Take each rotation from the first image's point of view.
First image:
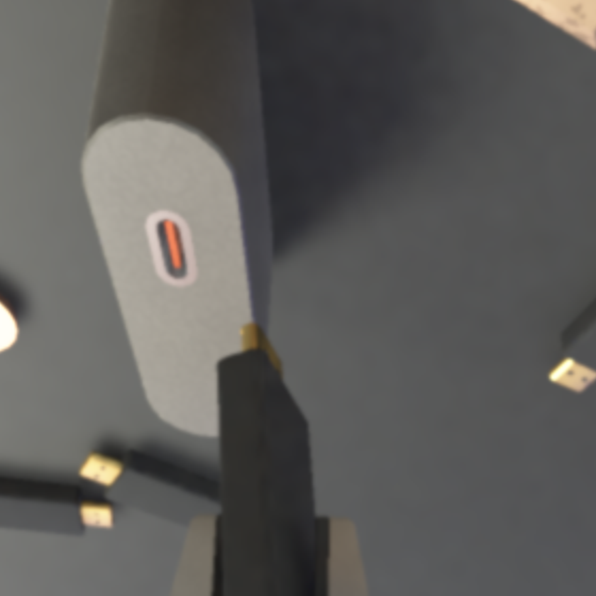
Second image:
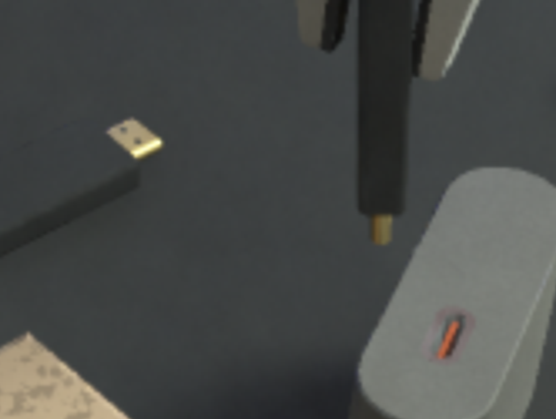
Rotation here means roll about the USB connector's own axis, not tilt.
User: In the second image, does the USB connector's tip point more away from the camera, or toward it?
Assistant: away

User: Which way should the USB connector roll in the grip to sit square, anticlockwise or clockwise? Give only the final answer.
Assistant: clockwise

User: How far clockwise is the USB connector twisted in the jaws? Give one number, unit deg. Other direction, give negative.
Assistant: -19.7
